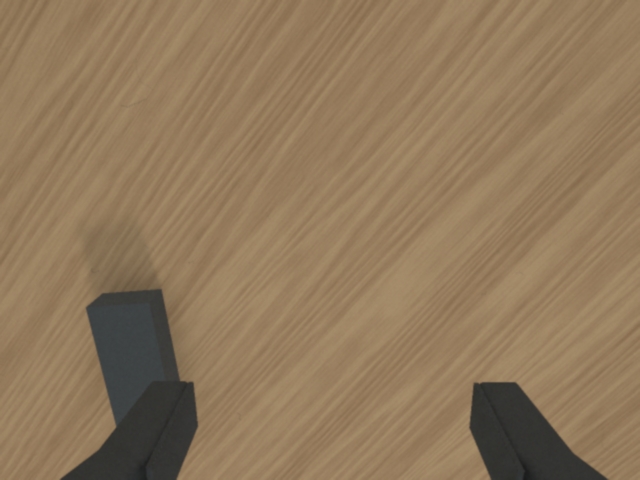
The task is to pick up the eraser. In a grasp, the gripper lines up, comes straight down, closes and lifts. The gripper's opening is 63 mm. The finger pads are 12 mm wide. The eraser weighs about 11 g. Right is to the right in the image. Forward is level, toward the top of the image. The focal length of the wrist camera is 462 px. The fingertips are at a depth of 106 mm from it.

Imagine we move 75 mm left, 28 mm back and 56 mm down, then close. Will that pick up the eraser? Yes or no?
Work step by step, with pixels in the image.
Open fingertips: [41, 369] and [211, 370]
Their height above the table: 4 mm
Way in: clear.
The fingers overlap it by 8 mm from their tips.
Width at the pads: 21 mm
Once gripped, the pads press on it head-on.
Weight: about 11 g
Center of mass: [140, 366], 3 mm horizontally from the middle of where it's gripped
The pads can hold that.
Answer: Yes

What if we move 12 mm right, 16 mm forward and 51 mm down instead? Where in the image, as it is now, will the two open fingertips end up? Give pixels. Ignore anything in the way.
[273, 264] and [467, 264]

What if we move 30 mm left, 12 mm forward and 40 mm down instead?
[132, 286] and [337, 285]

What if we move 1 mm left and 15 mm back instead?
[196, 455] and [460, 457]

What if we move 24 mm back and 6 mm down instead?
[210, 468] and [454, 470]
